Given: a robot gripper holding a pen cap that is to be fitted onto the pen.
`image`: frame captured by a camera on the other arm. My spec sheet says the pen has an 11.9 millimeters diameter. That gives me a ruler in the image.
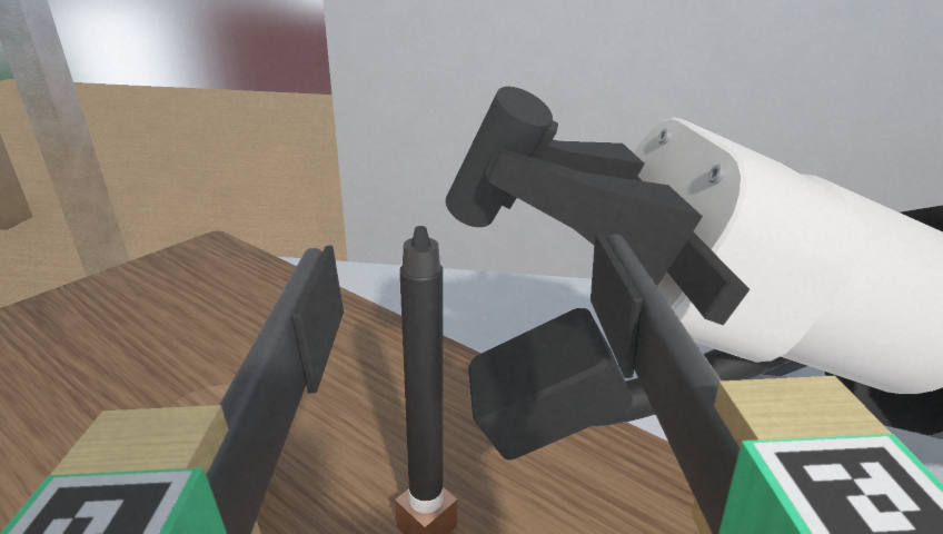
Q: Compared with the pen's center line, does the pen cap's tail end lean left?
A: No
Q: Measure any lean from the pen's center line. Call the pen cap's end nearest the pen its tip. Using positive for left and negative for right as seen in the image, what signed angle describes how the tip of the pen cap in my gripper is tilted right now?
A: 20°
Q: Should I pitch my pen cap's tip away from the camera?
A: No.
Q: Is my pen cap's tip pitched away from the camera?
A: Yes.
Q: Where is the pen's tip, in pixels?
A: [420, 228]
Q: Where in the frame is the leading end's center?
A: [469, 208]
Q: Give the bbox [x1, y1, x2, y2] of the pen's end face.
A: [414, 225, 426, 230]
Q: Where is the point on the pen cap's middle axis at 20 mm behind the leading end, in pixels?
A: [497, 157]
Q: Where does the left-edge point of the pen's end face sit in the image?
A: [414, 228]
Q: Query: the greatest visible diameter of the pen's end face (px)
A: 12 px
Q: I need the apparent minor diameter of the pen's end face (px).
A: 5 px
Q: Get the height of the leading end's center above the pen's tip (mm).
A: 6 mm
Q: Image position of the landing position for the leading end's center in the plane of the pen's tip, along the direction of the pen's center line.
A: [469, 227]
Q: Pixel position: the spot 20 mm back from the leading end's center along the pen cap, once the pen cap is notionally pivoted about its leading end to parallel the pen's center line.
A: [471, 142]
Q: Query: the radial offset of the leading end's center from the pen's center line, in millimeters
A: 15 mm
